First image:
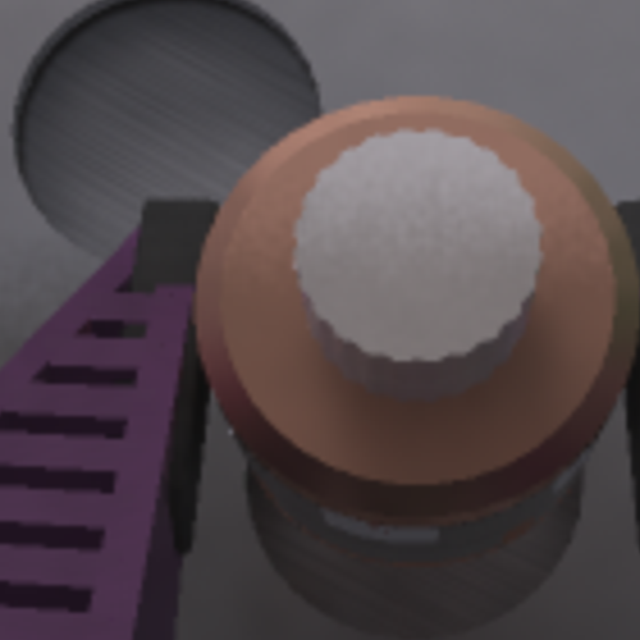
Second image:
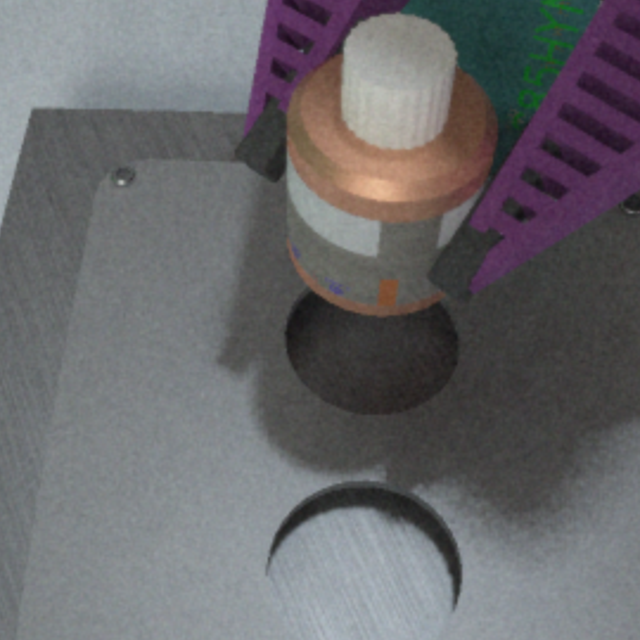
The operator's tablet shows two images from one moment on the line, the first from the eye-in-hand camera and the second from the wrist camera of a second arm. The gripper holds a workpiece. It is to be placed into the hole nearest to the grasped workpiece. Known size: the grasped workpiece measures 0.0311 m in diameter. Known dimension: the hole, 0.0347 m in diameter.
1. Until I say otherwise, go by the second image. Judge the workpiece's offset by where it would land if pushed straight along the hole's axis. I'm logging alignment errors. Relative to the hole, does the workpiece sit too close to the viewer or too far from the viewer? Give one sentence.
It sits too close to the viewer.
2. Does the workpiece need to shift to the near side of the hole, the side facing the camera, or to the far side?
far
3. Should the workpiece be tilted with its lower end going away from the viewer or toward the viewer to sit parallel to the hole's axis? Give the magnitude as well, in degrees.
0 degrees
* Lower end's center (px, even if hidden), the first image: (417, 394)
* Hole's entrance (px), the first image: (415, 475)
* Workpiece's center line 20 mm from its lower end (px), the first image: (417, 340)
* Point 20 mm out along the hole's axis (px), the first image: (415, 440)
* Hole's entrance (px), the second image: (373, 336)
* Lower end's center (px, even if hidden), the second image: (378, 244)
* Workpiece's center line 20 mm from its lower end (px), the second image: (387, 170)
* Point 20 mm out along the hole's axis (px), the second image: (380, 279)
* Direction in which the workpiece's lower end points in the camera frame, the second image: [0.00, 0.48, 0.88]
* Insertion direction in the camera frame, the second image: [0.00, 0.48, 0.88]
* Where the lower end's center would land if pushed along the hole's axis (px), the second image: (367, 342)
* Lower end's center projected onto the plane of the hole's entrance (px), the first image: (416, 458)
